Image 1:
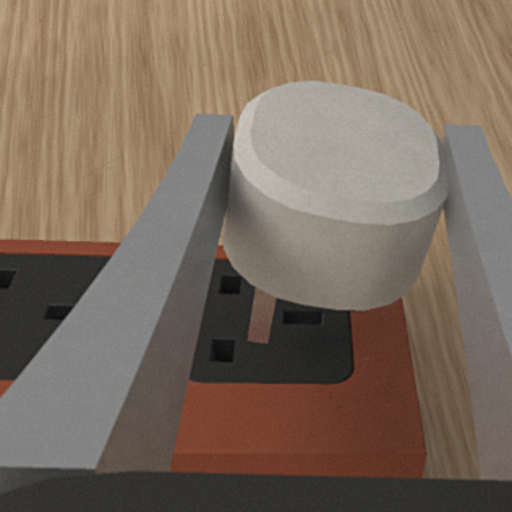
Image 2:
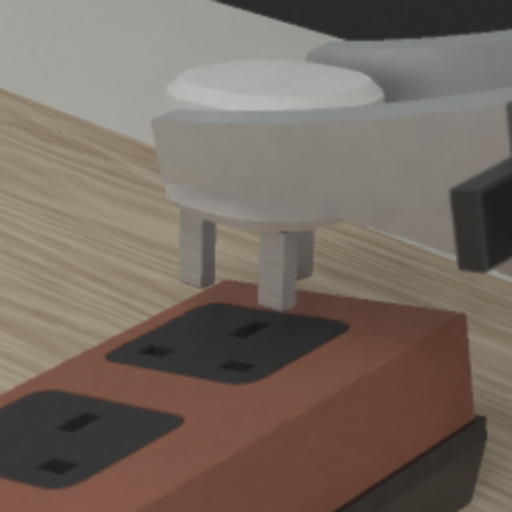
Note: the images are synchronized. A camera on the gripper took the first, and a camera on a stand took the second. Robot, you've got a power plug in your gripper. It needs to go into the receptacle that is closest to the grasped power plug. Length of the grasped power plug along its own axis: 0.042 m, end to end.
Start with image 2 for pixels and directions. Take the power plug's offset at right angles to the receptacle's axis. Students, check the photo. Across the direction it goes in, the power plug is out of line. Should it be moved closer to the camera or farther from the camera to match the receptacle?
Closer
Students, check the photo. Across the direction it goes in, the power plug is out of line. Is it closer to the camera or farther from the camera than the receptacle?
Farther
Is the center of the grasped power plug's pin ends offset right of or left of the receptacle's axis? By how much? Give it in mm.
right, 10 mm
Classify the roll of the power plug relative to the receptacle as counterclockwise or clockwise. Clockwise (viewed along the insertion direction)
clockwise
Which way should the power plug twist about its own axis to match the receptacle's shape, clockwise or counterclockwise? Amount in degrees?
counterclockwise, 3 deg
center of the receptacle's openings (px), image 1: [270, 315]
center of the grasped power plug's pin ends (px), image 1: [308, 299]
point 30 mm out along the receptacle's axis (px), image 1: [271, 203]
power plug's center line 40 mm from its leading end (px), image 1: [344, 146]
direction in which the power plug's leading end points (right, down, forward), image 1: [-0.21, 0.74, 0.64]
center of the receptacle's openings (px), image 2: [226, 341]
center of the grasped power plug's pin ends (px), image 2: [267, 286]
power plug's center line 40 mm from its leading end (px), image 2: [274, 88]
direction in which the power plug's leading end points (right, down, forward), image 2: [0.00, 0.90, 0.43]
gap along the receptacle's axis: 10 mm
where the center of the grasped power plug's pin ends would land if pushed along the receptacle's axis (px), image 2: [273, 330]
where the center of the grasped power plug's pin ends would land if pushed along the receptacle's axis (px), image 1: [307, 333]
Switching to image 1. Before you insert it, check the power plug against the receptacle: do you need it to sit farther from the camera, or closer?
Farther
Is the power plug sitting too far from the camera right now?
No
